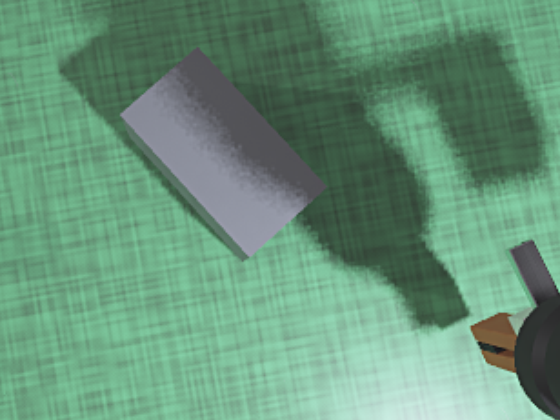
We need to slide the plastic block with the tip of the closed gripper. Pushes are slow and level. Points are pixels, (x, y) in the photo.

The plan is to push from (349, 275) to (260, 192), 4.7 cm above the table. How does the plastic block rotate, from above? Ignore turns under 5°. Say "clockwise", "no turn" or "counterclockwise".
no turn
